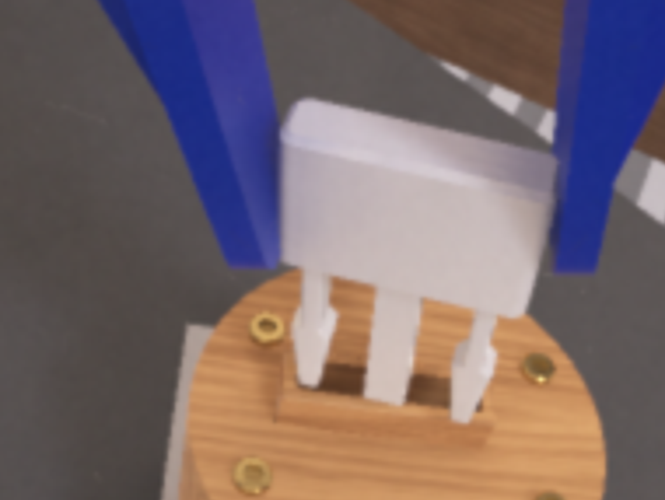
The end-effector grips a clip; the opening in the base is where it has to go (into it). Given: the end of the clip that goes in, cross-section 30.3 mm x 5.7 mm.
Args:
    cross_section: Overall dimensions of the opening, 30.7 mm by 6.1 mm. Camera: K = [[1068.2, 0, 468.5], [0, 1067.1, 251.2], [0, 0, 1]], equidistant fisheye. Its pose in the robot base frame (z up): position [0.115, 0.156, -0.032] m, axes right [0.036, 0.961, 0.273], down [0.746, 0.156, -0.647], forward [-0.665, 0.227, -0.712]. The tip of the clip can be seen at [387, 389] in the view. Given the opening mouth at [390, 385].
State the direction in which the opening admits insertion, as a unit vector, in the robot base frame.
[0.00, 0.00, -1.00]
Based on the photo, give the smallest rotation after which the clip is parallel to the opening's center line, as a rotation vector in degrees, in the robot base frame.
[-8, 0, 0]
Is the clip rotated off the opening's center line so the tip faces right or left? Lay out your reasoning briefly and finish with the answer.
Tip at [387, 389]
50 mm back along its center line: [421, 157]
If it were straight, that would be at [476, 162]
The difference has a component of 52.5 px left
At about 8.24 px/mm, that's 52.5 / 8.24 = 6.4 mm
Its top leans asin(6.4 / 50) = 7° that way, so its tip points right
Answer: right
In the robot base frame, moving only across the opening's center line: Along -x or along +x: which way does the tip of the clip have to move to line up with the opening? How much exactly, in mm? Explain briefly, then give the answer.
Move right ≈ 0.4 mm, along [0.29, 0.96, 0.00]
Move farther from the camera ≈ 3.5 mm, along [-0.96, 0.29, 0.00]
x: 0.4 × 0.29 + 3.5 × -0.96 = -3.2 mm
Answer: -x, 3.2 mm
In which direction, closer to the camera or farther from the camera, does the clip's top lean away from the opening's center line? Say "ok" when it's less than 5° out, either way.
ok
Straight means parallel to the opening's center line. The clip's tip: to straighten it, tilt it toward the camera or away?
Toward, by 3°.
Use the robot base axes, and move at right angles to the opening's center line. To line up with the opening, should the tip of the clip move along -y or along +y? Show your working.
Move right ≈ 0.4 mm, along [0.29, 0.96, 0.00]
Move farther from the camera ≈ 3.5 mm, along [-0.96, 0.29, 0.00]
y: 0.4 × 0.96 + 3.5 × 0.29 = 1.4 mm
Answer: +y
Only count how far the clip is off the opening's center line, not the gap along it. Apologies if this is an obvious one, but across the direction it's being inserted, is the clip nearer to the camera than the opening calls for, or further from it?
nearer
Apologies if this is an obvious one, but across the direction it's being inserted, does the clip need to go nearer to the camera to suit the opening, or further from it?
further
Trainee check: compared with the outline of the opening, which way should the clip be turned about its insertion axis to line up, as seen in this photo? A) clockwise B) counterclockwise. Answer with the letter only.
B
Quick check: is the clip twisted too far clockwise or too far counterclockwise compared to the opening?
clockwise
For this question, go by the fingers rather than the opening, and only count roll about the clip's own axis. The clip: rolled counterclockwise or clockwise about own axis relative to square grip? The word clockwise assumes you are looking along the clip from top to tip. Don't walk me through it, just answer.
clockwise
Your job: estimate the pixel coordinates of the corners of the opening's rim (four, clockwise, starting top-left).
[297, 357], [481, 382], [483, 413], [295, 388]
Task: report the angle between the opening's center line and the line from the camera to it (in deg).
36°
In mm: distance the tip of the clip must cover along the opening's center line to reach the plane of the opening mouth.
3.6 mm
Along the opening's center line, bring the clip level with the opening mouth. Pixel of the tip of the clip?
[382, 401]
